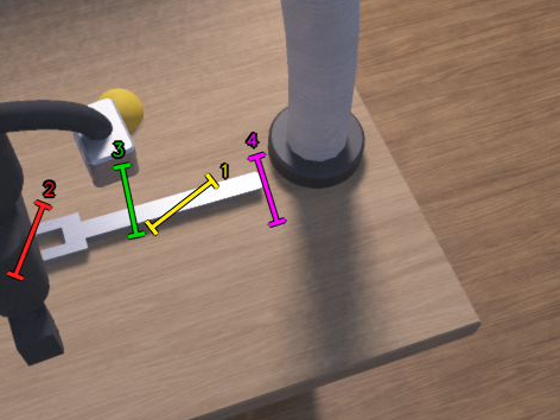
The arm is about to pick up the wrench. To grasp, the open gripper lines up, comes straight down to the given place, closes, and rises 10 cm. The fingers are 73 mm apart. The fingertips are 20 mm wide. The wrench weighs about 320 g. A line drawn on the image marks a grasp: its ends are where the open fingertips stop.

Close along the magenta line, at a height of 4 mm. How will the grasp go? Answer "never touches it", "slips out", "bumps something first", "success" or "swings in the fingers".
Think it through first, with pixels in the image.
Open fingertips: [256, 156] and [277, 222]
Way in: clear.
The fingers overlap it by 6 mm from their tips.
Width at the pads: 17 mm
Once gripped, the pads press on it head-on.
Weight: about 320 g
Center of mass: [142, 215], 111 mm horizontally from the middle of where it's gripped
That's more twist than the pads can resist.
Answer: swings in the fingers
